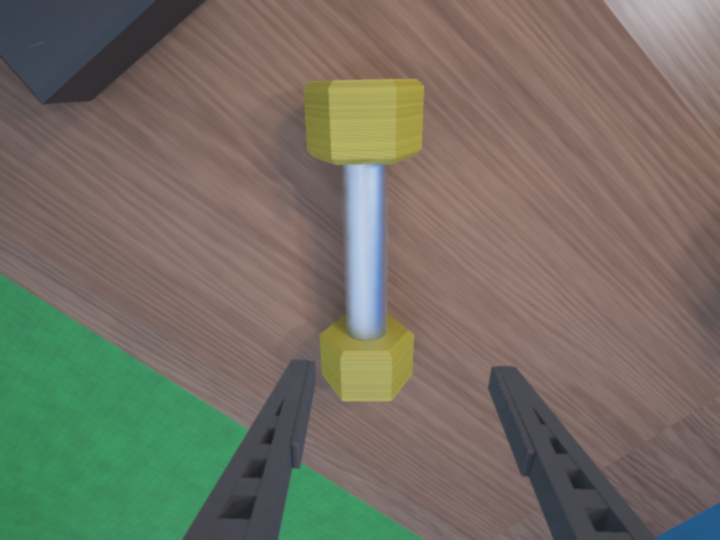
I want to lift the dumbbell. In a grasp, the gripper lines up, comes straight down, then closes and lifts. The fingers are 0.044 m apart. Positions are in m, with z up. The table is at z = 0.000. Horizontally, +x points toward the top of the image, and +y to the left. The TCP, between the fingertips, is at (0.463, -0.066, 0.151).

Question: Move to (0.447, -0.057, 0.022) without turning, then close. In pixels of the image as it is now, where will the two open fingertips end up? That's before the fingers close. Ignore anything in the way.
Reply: (327, 247) and (407, 249)

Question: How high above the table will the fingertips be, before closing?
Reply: 0.022 m

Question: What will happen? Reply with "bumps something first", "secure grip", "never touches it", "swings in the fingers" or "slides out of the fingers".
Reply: secure grip
